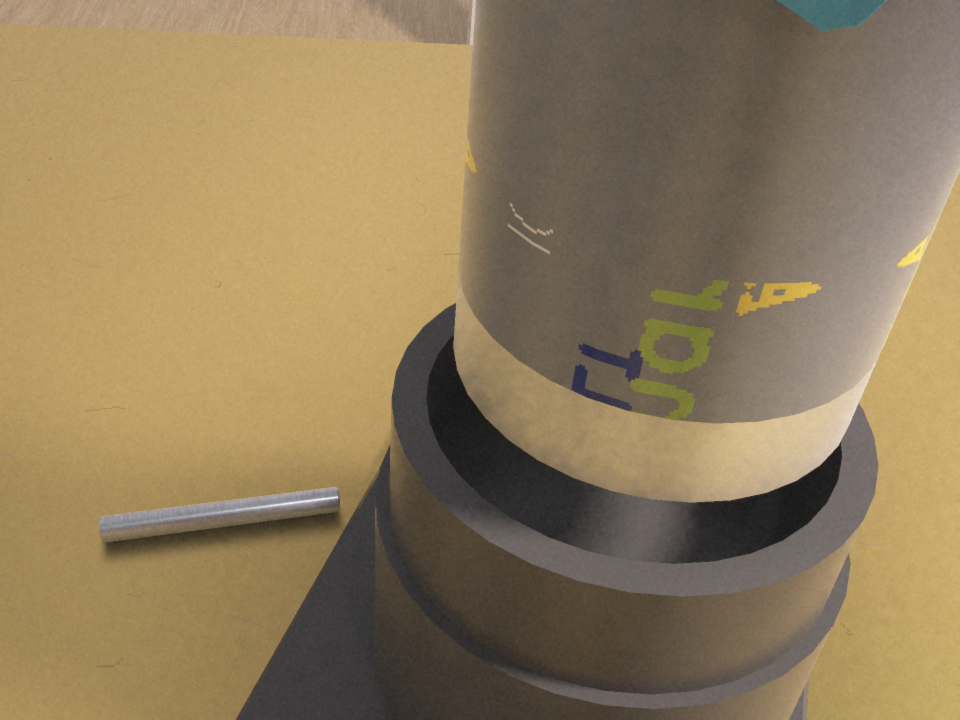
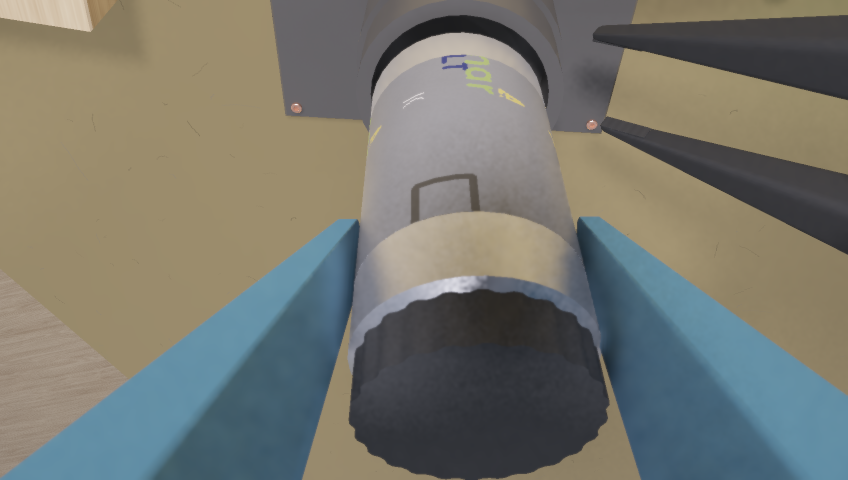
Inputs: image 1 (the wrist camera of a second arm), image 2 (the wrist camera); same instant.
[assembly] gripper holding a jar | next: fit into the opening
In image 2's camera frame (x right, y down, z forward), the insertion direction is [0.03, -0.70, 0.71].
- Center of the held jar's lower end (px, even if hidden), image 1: (648, 363)
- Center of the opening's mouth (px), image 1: (632, 403)
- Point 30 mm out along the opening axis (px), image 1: (674, 213)
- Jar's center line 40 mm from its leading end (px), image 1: (714, 84)
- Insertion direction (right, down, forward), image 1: [-0.07, 0.79, 0.61]
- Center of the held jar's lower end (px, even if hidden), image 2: (456, 108)
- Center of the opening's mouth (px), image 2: (459, 99)
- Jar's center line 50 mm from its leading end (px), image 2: (464, 216)
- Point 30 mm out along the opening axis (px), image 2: (459, 156)
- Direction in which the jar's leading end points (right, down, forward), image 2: [-0.02, -0.70, 0.72]
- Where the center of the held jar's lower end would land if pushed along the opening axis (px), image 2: (456, 96)
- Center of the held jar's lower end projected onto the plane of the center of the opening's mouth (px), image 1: (639, 401)

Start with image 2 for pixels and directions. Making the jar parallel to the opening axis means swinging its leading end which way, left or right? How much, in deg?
Right, 2.5°

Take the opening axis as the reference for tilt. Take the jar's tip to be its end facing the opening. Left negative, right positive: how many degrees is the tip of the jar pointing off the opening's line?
-2.5°

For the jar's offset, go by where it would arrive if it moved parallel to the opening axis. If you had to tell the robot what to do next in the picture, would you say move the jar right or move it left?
I'd say move it right.

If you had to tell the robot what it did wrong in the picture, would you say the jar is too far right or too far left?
I'd say it's too far left.

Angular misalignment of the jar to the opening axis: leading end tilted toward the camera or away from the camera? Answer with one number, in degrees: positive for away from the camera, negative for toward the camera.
0.3

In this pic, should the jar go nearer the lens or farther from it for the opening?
Farther

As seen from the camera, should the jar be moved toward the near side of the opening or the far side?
far
